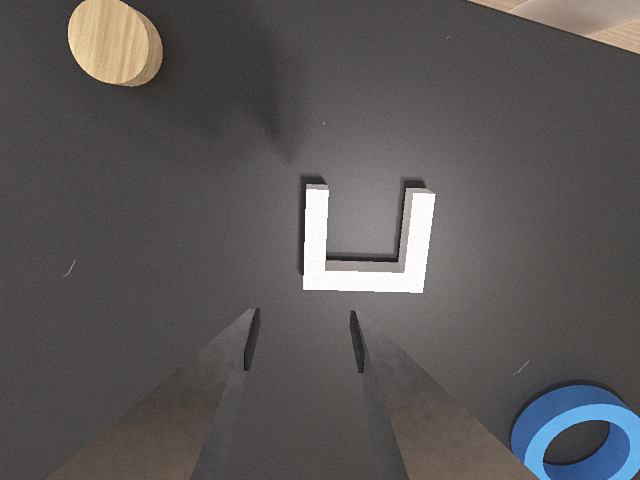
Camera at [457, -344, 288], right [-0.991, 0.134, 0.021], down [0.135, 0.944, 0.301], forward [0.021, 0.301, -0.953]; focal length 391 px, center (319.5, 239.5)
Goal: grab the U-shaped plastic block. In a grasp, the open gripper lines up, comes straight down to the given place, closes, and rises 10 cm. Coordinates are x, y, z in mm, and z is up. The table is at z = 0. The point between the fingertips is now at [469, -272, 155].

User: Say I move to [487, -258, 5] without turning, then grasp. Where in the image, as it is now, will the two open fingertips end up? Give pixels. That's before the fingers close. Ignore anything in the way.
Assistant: [264, 239] and [309, 240]

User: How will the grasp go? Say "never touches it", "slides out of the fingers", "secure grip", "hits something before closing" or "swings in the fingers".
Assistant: hits something before closing

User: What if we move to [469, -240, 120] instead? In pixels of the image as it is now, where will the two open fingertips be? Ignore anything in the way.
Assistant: [281, 339] and [350, 341]

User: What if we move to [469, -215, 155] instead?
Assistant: [284, 434] and [364, 435]

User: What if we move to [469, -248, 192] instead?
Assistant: [259, 444] and [369, 445]

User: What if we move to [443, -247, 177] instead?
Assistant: [340, 402] and [438, 404]

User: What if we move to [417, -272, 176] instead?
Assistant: [411, 327] and [513, 329]

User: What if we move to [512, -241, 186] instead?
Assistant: [139, 463] and [242, 464]

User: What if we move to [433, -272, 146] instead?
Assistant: [351, 294] and [436, 296]

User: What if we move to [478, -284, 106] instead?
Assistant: [250, 249] and [319, 251]
